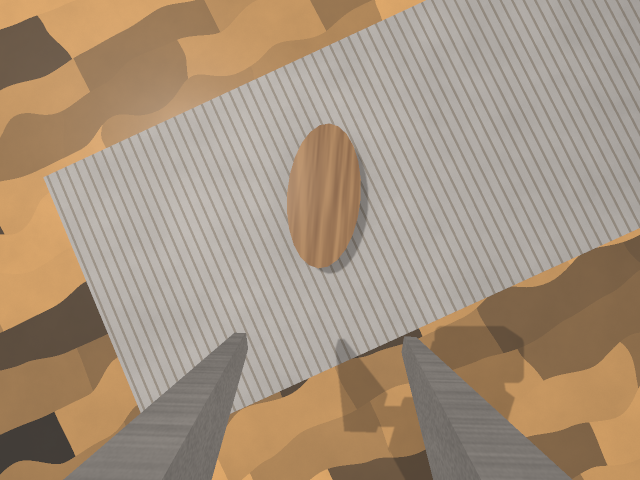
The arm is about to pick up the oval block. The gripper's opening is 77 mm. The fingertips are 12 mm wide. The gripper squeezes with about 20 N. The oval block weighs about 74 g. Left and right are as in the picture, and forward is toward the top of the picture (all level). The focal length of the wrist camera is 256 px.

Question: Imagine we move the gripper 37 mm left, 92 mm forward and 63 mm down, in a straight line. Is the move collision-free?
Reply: Yes.

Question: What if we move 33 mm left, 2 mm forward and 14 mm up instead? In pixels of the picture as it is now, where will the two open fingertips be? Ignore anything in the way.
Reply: (165, 347) and (337, 351)

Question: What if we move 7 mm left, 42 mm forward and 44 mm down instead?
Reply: (257, 253) and (371, 255)

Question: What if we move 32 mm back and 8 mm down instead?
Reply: (250, 396) and (399, 400)
